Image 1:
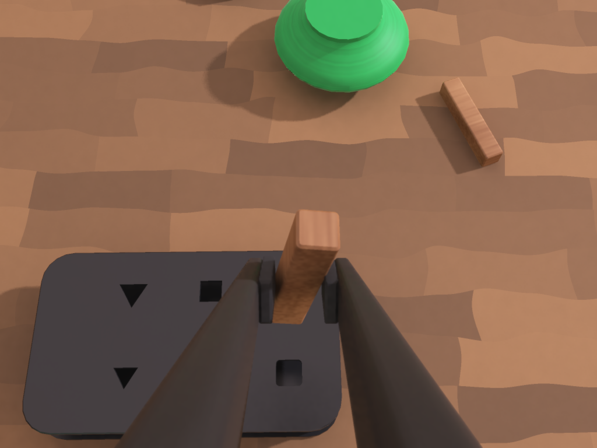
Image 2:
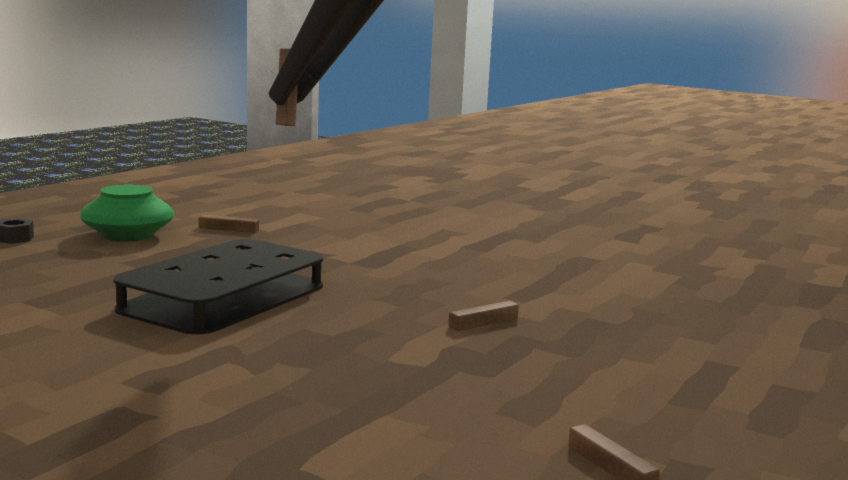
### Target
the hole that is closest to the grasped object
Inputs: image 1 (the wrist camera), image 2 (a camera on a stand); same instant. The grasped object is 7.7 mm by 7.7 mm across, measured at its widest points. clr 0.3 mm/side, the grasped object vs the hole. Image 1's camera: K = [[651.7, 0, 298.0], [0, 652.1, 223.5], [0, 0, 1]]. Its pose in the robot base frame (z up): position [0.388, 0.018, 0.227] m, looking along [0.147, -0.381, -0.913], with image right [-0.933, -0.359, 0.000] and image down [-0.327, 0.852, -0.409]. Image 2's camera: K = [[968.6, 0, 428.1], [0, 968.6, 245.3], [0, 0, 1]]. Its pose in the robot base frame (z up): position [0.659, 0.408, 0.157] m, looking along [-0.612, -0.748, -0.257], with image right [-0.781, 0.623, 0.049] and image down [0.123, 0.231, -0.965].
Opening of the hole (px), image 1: (288, 372)
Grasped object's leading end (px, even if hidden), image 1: (285, 307)
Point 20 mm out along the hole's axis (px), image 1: (288, 359)
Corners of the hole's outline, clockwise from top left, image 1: (275, 359), (301, 359), (302, 385), (275, 386)
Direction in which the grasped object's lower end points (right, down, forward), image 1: [-0.17, 0.47, 0.87]
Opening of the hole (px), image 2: (284, 256)
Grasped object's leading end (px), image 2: (285, 125)
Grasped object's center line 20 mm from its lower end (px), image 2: (287, 85)
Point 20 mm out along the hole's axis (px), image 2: (285, 219)
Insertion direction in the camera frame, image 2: [-0.05, 0.97, 0.26]
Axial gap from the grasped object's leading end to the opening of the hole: 69.0 mm
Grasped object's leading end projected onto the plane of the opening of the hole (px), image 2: (284, 255)
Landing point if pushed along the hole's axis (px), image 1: (289, 370)
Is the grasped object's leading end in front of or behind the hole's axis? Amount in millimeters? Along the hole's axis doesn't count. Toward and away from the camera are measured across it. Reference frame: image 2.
0.5 mm behind
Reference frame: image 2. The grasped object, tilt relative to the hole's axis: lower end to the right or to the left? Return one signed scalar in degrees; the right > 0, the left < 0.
-2.6
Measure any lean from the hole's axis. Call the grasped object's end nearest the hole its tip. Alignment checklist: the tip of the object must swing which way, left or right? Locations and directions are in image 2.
right
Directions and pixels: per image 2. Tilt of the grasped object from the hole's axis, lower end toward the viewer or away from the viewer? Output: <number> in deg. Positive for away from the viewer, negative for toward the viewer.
-10.2
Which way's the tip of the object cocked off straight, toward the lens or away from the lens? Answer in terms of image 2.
Toward
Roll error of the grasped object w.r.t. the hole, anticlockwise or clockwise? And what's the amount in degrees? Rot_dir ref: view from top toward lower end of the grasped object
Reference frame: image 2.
0.7° clockwise
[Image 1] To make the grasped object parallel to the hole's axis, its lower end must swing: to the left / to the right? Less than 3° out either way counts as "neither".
Right
